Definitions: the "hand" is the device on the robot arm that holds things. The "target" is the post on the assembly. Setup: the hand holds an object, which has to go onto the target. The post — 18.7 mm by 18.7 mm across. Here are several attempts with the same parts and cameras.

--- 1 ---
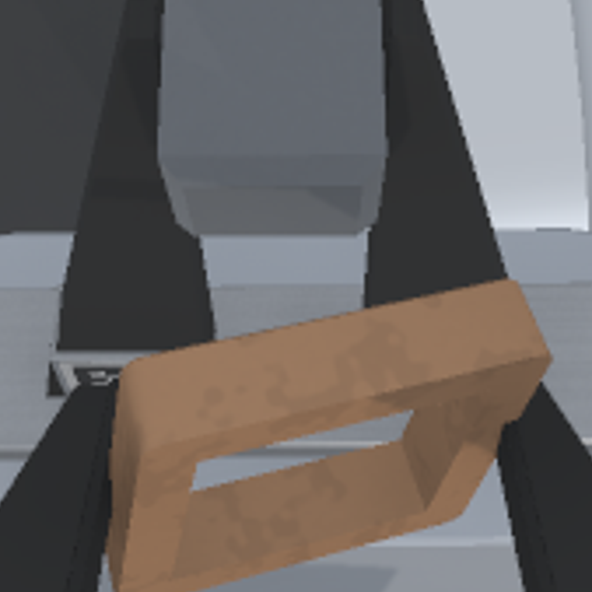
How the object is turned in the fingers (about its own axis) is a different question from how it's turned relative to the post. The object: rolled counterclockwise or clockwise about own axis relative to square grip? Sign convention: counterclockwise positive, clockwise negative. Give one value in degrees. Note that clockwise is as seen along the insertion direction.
-10
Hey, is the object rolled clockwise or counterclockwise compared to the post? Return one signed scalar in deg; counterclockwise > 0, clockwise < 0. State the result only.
-12
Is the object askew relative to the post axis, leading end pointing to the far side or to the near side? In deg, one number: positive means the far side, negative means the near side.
14

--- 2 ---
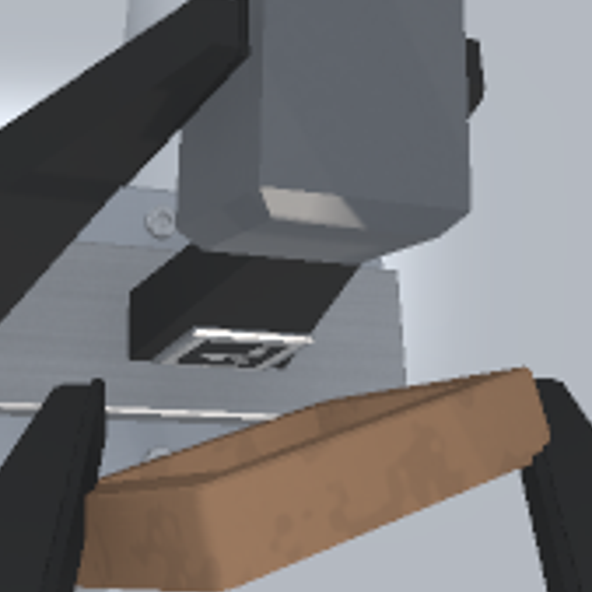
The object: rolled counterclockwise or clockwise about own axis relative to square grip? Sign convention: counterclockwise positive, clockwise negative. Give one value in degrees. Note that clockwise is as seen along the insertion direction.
-33
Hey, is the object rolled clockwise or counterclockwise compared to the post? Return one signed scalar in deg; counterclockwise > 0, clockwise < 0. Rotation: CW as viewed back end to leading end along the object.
-7
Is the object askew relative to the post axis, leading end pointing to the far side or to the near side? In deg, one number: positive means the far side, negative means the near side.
-8

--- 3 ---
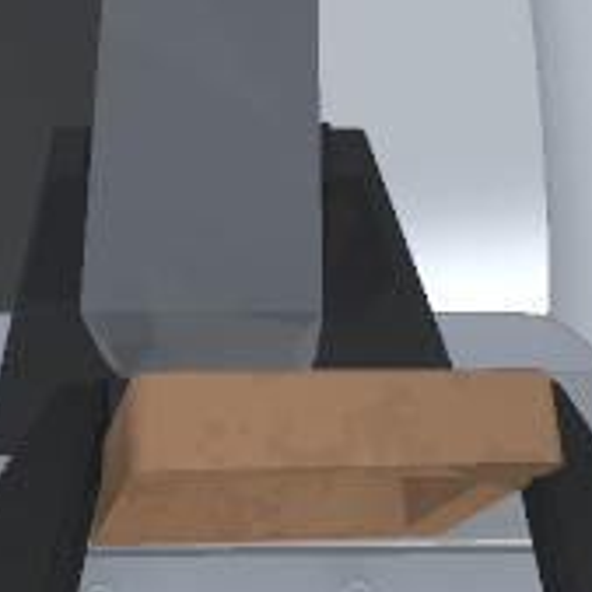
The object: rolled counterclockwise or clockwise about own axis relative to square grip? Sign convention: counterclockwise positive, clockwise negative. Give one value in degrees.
-13
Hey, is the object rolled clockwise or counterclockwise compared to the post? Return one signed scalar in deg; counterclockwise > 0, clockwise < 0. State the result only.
-11
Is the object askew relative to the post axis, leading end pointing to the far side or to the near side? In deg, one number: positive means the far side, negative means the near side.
4

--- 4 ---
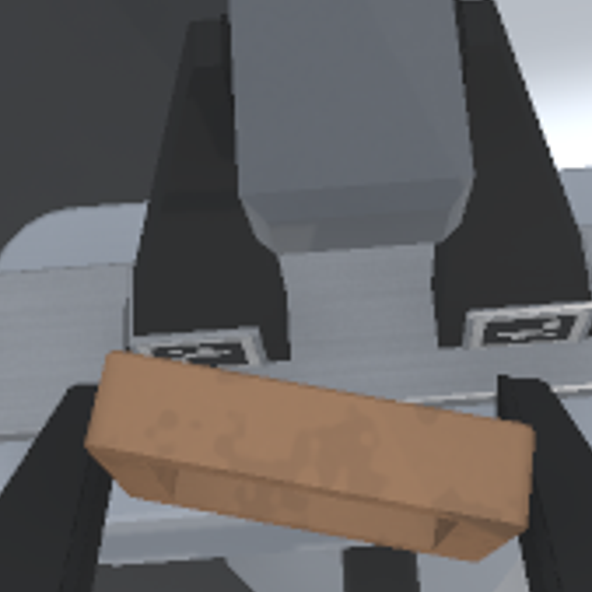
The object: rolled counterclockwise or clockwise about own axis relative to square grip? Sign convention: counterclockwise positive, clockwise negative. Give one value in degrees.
0
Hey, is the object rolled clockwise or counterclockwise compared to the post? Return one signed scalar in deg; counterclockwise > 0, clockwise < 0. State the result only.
-3
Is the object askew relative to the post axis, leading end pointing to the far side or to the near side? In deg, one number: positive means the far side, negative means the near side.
6

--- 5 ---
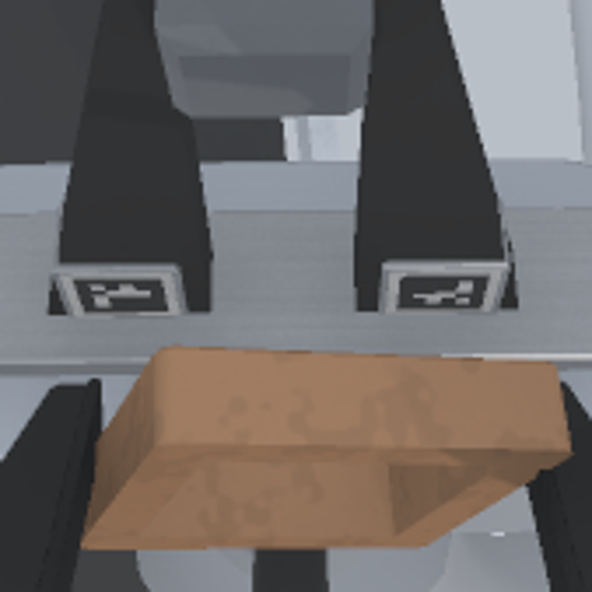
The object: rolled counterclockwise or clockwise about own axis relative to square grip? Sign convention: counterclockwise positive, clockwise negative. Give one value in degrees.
-18
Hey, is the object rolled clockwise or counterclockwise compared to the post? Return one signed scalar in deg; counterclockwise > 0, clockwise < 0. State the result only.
-18
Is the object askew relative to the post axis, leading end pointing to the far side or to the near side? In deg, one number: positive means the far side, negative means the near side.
7

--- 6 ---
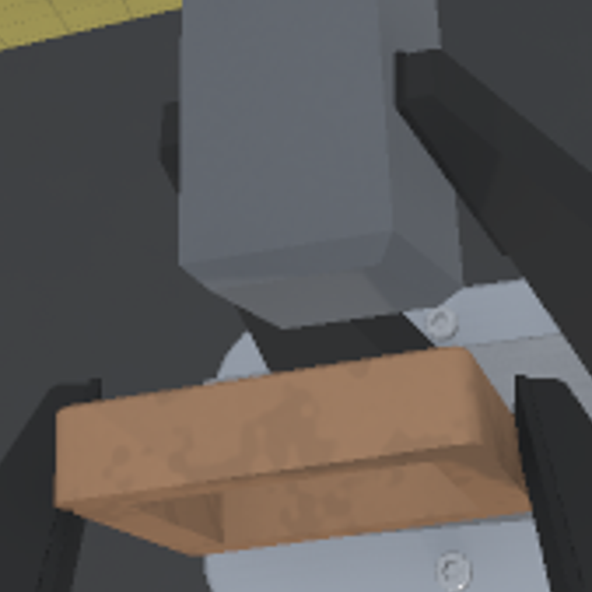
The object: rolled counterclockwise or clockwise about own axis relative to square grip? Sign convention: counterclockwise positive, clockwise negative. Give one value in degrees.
15
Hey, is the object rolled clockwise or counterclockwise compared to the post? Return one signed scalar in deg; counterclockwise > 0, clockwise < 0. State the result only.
-7
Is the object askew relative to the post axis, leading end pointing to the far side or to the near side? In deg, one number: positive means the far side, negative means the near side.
2

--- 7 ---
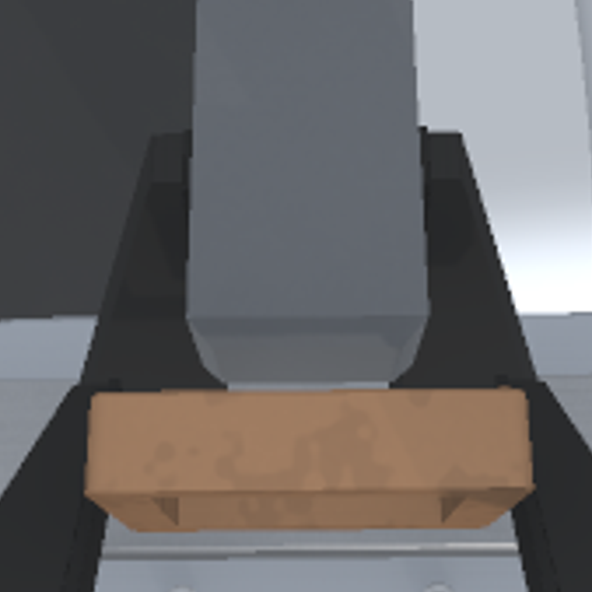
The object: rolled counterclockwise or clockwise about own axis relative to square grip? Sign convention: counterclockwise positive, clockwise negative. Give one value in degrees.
0
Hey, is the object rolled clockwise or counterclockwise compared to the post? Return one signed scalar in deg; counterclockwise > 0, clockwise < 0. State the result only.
0
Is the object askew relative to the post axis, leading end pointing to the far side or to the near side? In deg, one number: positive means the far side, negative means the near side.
0

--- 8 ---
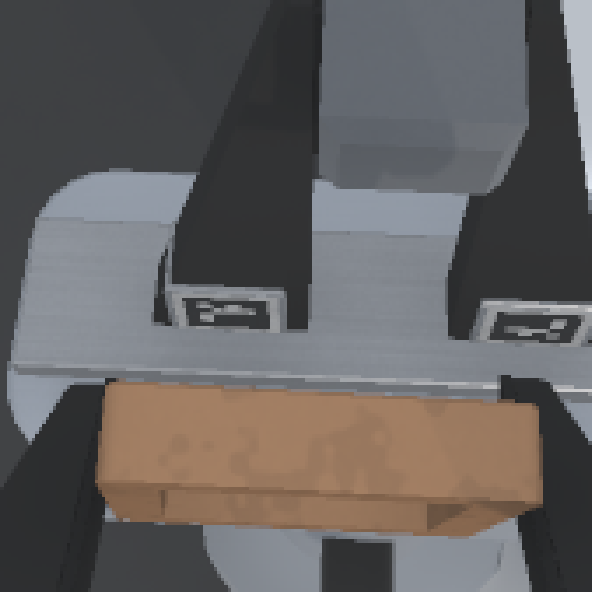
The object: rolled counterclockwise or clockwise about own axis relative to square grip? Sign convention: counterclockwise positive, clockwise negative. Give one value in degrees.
-4
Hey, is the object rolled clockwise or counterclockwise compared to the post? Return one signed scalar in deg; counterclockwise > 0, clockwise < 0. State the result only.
-4
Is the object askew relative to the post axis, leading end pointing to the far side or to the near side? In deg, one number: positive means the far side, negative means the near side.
2
